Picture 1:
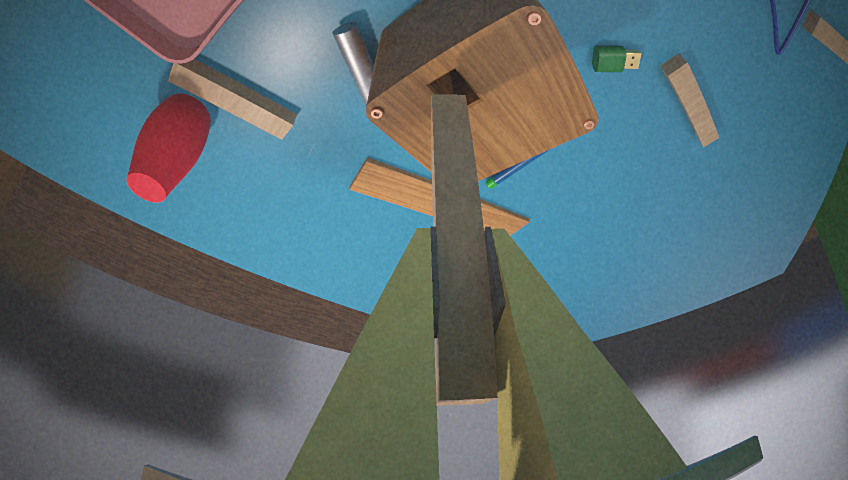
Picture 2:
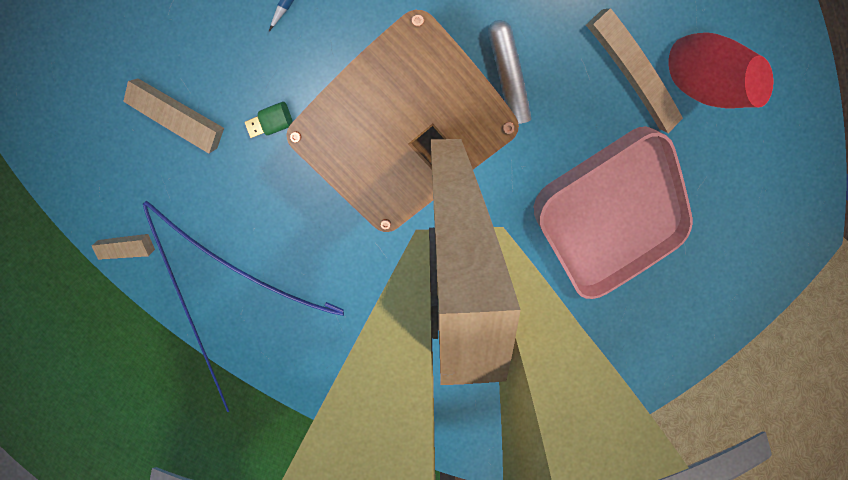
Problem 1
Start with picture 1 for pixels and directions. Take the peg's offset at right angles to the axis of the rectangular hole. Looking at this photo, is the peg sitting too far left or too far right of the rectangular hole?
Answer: It's sitting too far left.

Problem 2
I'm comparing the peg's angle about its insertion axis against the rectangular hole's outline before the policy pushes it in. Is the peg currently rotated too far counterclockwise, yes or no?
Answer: No.

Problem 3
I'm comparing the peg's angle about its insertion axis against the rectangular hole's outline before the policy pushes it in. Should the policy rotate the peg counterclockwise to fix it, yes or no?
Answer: Yes.

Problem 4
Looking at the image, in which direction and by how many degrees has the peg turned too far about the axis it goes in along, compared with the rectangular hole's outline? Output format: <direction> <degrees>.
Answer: clockwise 38

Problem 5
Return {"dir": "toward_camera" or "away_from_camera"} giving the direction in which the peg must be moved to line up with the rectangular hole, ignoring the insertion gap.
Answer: {"dir": "away_from_camera"}

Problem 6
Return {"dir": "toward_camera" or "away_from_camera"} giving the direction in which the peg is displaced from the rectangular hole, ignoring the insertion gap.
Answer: {"dir": "toward_camera"}
